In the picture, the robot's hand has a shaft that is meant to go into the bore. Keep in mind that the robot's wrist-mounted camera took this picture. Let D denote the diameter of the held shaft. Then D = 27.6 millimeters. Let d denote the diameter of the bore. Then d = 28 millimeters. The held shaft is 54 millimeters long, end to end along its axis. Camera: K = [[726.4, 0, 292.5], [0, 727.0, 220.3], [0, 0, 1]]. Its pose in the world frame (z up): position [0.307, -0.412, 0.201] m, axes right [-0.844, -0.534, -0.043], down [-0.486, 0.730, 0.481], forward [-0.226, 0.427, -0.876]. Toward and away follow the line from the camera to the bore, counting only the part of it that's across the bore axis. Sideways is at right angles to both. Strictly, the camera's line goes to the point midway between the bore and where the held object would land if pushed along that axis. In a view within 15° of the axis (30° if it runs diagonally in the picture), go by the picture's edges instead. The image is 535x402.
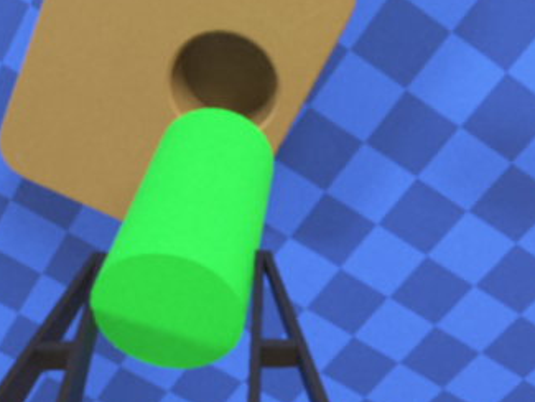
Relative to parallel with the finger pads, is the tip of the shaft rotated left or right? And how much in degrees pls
5° right
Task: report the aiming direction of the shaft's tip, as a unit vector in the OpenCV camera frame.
[0.07, -0.57, 0.82]
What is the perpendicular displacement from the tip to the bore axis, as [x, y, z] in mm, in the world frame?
[6.2, -8.8, 0.0]
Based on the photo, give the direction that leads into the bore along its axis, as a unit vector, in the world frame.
[0.00, 0.00, -1.00]
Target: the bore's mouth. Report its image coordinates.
[223, 88]
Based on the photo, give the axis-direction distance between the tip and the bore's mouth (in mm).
21.8
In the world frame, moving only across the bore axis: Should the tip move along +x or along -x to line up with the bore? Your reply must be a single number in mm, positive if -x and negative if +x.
-6.2
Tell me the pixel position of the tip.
[216, 161]
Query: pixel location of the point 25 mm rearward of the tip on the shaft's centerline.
[197, 221]
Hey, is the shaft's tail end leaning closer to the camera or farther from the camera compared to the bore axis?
Farther
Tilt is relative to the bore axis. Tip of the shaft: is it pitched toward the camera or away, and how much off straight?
Toward, 7°
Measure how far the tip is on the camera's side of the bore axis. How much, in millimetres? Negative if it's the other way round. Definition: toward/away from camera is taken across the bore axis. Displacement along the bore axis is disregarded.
-9.9
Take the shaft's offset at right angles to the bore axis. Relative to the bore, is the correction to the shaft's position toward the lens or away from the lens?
Toward the lens
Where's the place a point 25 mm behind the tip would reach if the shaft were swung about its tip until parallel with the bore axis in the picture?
[199, 210]
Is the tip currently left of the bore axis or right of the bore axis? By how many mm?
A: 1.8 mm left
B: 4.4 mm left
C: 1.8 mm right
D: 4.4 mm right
D
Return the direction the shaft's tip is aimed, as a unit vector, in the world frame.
[0.03, -0.11, -0.99]
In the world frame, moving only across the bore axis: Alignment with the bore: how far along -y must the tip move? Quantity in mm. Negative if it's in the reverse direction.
8.8
